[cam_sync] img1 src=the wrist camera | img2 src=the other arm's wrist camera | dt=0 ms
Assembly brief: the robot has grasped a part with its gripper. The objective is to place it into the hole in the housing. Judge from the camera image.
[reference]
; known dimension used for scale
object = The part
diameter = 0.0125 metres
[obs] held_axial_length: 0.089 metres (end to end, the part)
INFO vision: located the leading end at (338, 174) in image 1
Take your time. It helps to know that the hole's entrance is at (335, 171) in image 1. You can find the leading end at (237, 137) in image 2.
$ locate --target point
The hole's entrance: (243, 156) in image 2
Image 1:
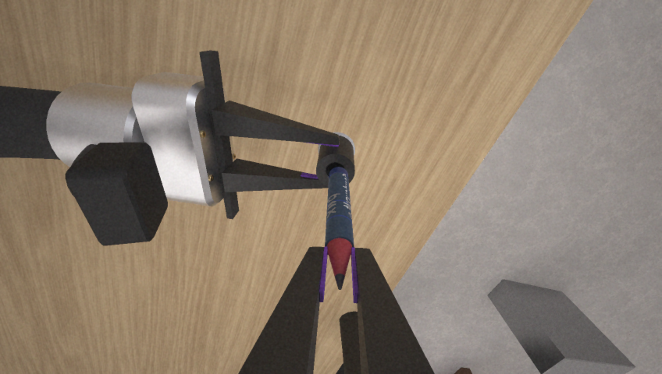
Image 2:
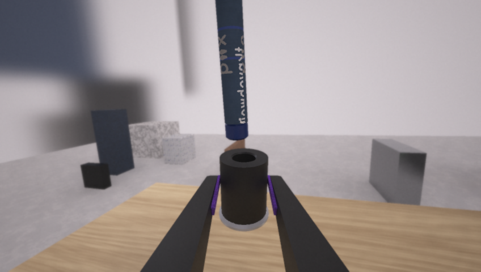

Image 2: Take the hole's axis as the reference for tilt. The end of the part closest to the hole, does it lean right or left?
It leans right.
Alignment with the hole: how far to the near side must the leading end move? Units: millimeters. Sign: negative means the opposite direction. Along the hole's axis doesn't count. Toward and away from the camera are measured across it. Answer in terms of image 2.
+2.0
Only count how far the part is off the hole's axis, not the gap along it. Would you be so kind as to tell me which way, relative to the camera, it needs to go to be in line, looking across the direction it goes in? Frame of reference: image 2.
Toward the camera
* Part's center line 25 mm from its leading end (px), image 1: (338, 194)
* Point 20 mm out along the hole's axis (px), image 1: (334, 187)
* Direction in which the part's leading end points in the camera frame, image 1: [0.01, -0.49, 0.87]
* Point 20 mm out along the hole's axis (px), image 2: (243, 121)
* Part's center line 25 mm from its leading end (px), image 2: (234, 91)
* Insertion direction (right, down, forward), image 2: [0.00, 0.96, 0.28]
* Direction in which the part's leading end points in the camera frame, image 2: [0.05, 0.96, 0.26]
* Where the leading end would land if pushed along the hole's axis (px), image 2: (237, 155)
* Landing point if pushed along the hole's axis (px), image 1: (338, 167)
